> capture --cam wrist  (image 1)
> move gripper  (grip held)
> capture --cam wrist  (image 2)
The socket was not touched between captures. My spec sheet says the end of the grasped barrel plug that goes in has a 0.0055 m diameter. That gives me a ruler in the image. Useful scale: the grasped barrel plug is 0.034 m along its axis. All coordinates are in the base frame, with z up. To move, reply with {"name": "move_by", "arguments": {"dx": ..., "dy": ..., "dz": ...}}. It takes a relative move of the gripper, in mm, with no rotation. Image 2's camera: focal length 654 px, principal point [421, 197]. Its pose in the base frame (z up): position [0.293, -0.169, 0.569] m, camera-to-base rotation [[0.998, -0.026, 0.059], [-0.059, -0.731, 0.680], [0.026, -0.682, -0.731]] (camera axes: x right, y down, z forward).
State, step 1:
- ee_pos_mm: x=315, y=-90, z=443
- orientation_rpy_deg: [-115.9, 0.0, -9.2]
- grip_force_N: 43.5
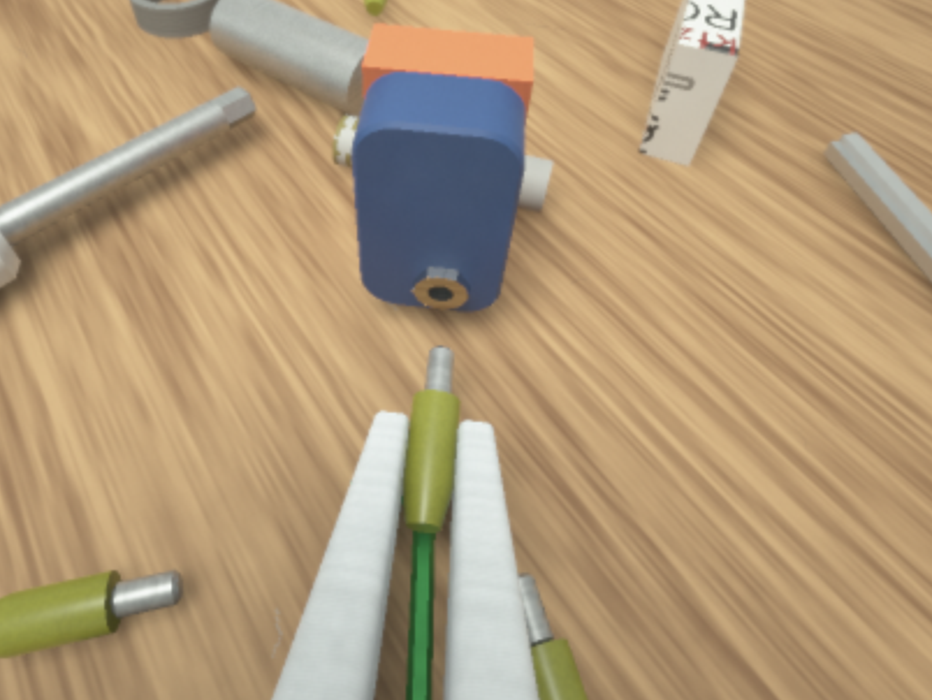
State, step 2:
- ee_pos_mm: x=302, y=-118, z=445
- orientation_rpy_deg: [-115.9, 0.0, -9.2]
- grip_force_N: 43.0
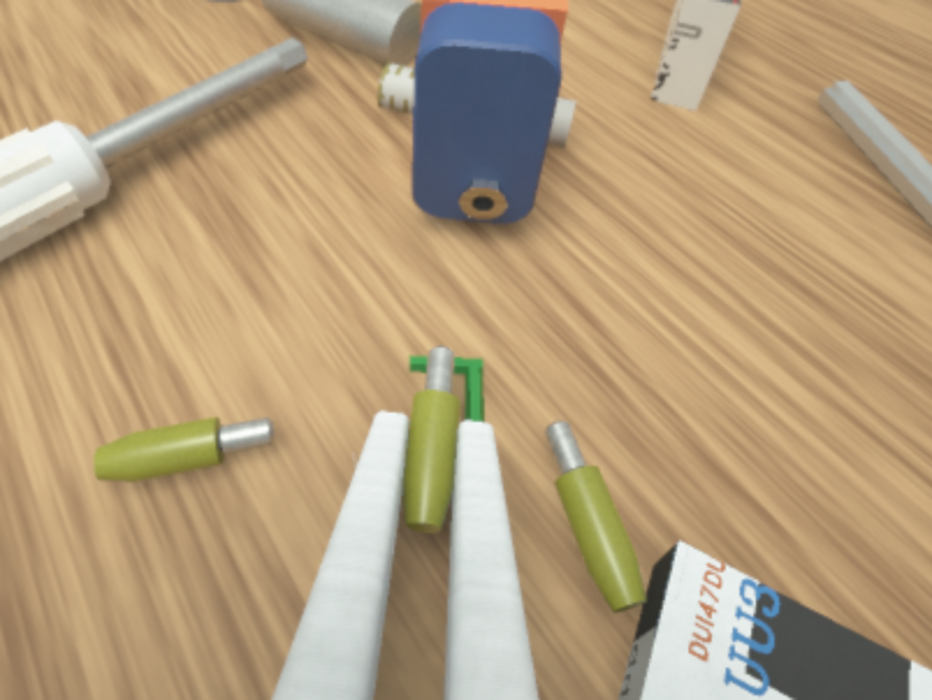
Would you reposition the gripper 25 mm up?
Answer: {"name": "move_by", "arguments": {"dx": 0, "dy": 0, "dz": 25}}
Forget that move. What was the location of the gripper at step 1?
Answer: x=315, y=-90, z=443
